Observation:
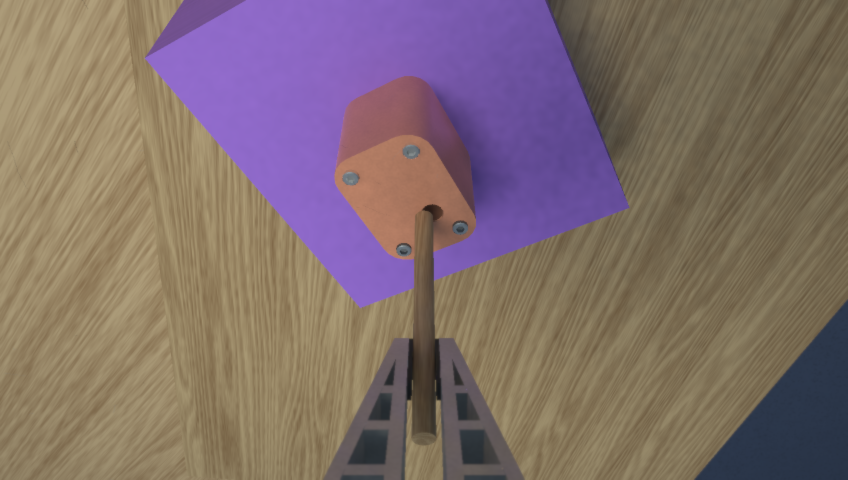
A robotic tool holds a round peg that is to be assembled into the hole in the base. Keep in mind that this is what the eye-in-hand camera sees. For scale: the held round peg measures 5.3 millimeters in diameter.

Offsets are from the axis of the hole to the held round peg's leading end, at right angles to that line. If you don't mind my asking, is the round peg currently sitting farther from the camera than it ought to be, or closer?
farther
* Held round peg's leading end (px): (424, 217)
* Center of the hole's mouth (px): (432, 213)
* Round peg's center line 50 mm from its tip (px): (424, 358)
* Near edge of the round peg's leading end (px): (423, 210)
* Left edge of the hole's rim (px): (421, 213)
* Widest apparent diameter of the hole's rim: 21 px
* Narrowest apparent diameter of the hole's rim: 16 px
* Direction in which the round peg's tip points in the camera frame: [0.00, -0.69, 0.72]
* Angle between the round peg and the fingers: 24°
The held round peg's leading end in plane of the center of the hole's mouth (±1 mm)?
Yes
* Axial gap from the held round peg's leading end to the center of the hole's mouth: 0.2 mm
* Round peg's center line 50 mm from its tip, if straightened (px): (425, 353)
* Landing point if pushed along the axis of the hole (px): (423, 217)
